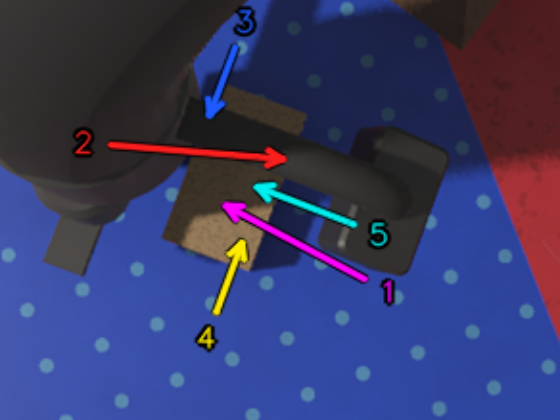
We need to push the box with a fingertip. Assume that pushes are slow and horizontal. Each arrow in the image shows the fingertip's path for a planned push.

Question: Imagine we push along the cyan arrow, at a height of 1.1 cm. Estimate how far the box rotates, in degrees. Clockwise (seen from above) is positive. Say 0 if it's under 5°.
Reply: 0
